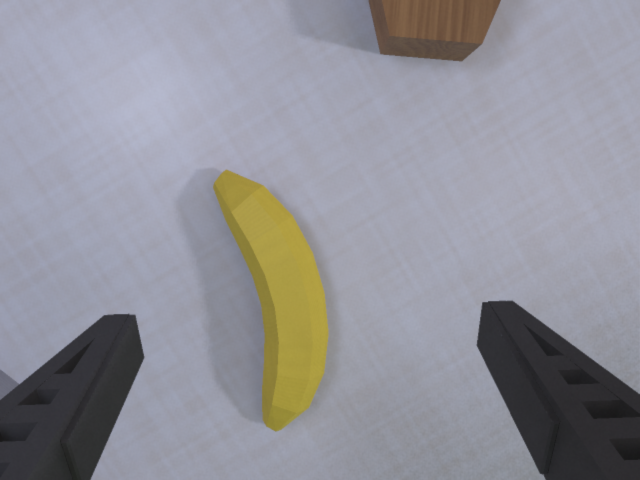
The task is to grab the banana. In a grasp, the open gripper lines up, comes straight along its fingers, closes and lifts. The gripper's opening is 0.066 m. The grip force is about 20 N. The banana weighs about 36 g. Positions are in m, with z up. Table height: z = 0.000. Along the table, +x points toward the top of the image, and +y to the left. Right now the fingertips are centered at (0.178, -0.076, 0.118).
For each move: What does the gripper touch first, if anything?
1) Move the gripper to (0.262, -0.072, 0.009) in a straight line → The pentagonal wooden block
